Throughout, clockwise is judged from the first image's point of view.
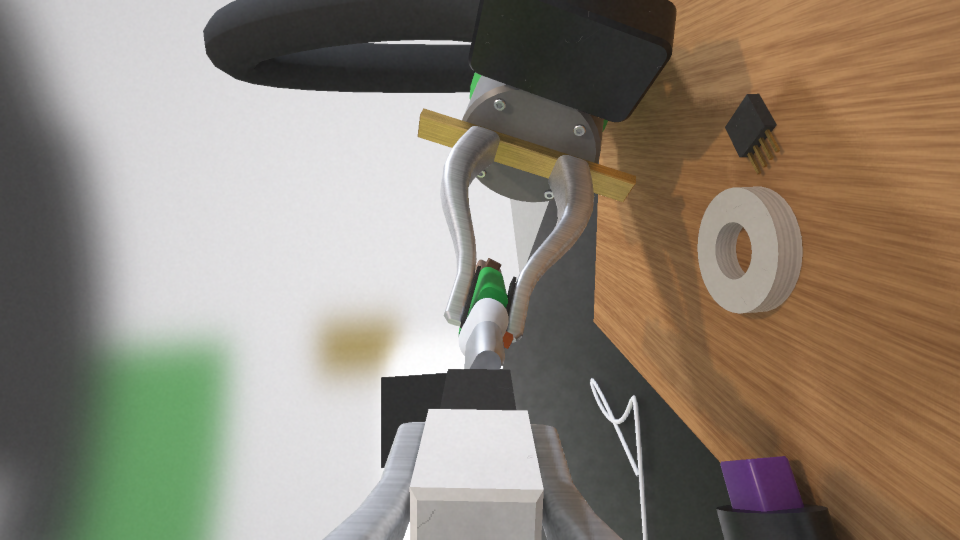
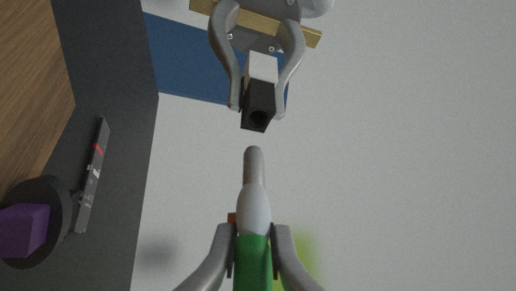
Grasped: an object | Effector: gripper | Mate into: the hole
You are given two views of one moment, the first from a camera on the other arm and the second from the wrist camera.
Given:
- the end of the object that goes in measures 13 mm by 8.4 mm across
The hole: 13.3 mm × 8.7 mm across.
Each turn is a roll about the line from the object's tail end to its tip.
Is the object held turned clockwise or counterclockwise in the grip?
Clockwise

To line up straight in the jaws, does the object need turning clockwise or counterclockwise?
Counterclockwise

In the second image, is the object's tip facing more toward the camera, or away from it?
Away
